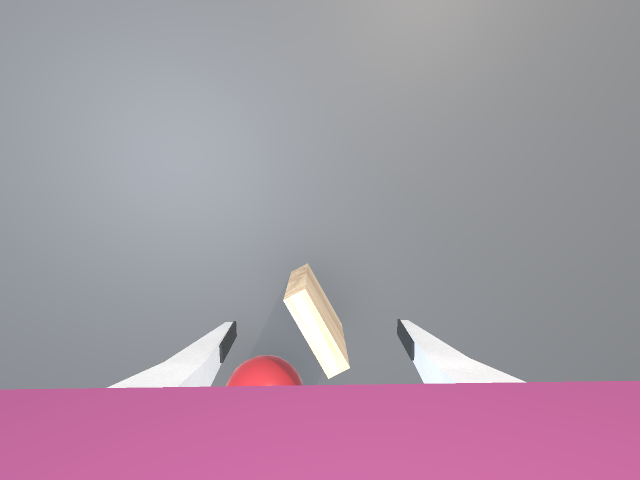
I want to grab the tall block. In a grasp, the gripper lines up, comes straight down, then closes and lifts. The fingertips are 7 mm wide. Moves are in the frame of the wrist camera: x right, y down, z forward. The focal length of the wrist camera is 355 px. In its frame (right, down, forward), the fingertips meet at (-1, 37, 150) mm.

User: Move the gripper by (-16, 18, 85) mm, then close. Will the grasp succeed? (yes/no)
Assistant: yes

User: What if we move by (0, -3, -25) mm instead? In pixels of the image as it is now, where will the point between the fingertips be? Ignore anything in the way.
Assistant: (315, 335)

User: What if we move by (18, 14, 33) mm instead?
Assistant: (352, 339)
